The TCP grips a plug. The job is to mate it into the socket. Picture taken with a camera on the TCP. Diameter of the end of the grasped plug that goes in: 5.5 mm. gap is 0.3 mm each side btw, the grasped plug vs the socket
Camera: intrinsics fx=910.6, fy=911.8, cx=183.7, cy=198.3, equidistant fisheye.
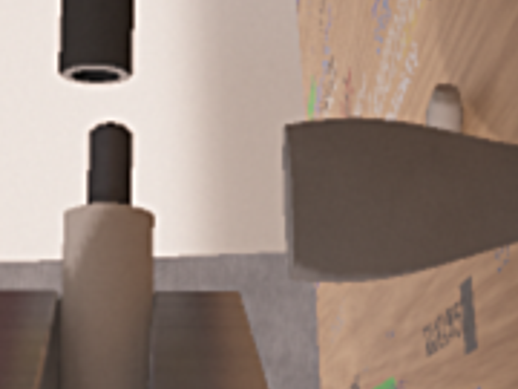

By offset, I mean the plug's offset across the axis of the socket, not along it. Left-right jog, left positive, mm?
2.0 mm
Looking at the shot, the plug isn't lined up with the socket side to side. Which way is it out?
Right
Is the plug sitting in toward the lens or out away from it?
out
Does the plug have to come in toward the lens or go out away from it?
in
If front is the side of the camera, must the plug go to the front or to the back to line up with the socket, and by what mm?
To the front, 3.6 mm.
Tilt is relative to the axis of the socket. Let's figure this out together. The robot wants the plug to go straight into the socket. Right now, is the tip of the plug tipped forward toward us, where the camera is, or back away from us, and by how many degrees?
Back away from us, 6 degrees.
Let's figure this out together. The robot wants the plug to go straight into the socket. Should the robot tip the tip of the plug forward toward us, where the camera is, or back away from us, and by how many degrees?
Forward toward us, 6 degrees.
